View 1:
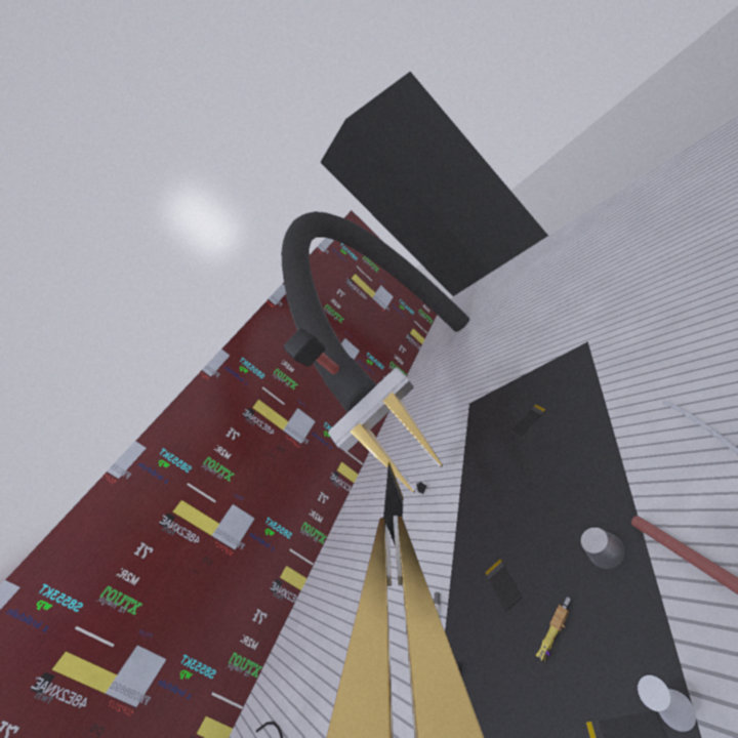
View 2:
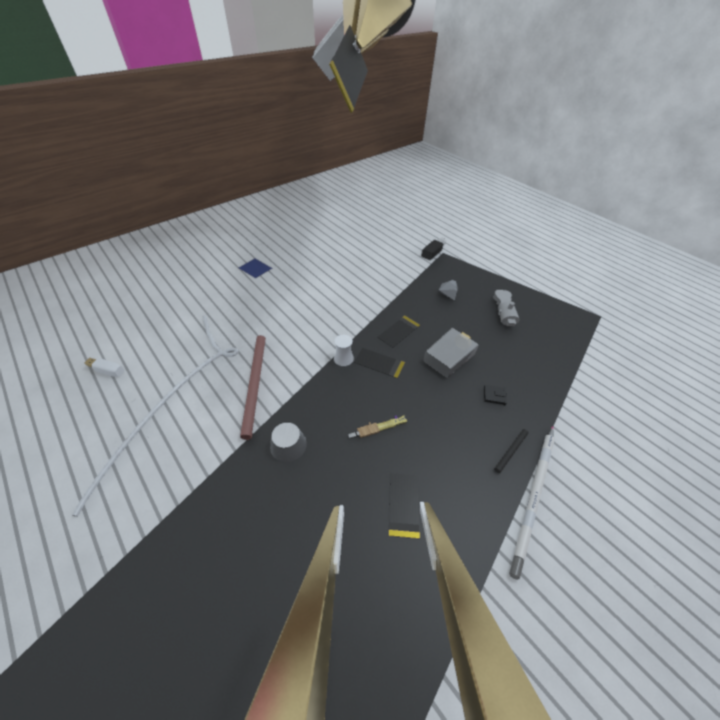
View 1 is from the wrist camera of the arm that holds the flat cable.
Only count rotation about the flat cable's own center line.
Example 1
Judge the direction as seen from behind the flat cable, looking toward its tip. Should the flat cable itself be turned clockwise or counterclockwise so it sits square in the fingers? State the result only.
Clockwise

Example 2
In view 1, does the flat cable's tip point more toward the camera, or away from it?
Away

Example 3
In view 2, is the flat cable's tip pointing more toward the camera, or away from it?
Toward
